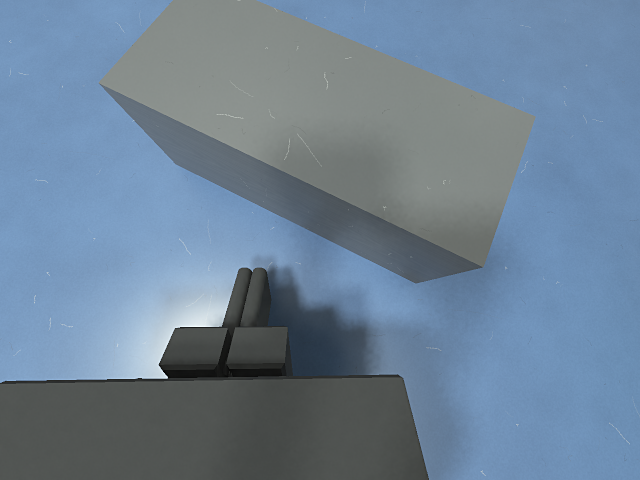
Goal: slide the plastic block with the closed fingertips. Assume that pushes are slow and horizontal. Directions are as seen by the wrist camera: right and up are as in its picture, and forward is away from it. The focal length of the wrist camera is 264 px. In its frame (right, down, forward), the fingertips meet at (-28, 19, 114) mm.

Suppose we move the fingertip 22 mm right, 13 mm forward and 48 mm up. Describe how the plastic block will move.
It slides along with almost no turn.

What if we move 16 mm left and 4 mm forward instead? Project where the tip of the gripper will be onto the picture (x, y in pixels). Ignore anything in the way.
(221, 283)

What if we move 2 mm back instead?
(254, 285)
